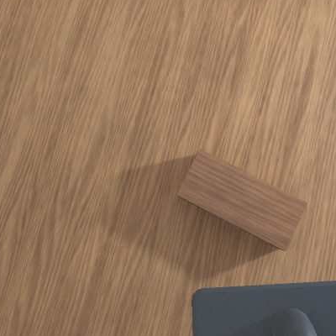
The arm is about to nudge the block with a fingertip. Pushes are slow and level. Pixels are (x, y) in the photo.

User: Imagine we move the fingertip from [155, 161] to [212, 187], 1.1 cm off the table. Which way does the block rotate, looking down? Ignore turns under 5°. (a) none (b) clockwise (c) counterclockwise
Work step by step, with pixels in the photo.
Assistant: In the photo, it goes mostly right.
The center of mass is at [240, 199].
The push's line passes through the center of mass.
Pushing right, through the center of mass, slides it with almost no turn.
Answer: a
